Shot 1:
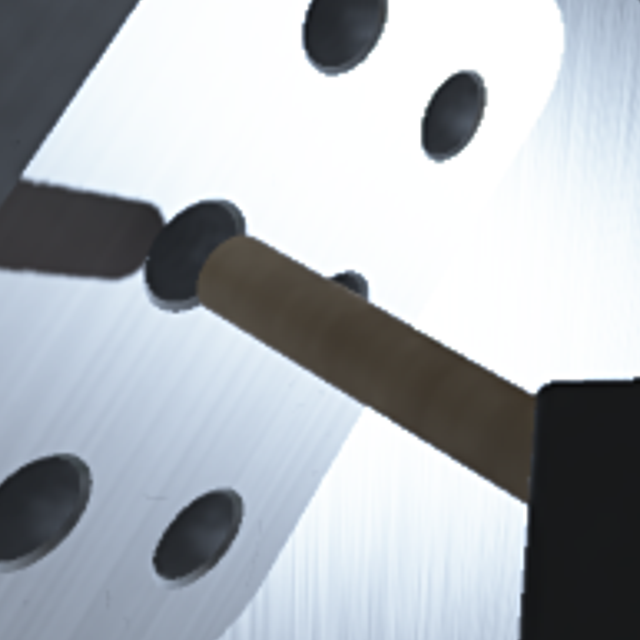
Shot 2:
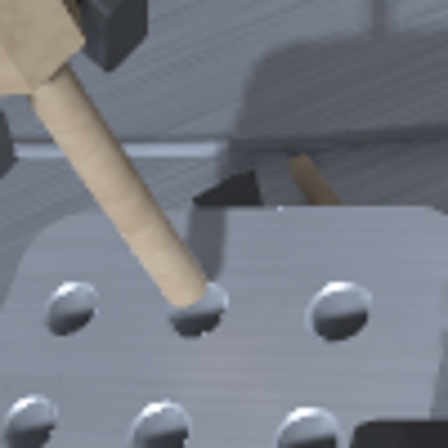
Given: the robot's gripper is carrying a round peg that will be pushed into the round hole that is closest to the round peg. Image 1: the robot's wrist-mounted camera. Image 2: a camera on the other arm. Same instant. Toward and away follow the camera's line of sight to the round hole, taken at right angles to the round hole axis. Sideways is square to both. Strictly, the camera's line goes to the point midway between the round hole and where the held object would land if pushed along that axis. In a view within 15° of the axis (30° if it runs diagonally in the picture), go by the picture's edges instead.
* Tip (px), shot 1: [232, 273]
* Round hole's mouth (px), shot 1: [197, 255]
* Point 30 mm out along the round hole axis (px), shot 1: [547, 465]
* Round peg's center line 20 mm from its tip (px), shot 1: [464, 409]
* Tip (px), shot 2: [186, 287]
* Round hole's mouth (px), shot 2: [196, 310]
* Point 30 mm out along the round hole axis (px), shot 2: [88, 155]
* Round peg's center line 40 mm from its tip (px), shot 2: [34, 60]
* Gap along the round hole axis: 3.9 mm
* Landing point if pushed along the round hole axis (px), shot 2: [199, 305]
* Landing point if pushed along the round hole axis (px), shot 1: [192, 249]
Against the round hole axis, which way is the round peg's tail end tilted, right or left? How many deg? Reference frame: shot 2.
0 deg
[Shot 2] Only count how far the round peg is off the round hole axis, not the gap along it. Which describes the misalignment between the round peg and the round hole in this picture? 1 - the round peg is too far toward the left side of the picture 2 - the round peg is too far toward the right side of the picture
2
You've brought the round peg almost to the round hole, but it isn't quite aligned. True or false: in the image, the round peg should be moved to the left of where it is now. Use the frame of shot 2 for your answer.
True
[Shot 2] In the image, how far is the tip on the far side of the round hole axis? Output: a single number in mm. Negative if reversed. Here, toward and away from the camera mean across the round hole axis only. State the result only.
0.3
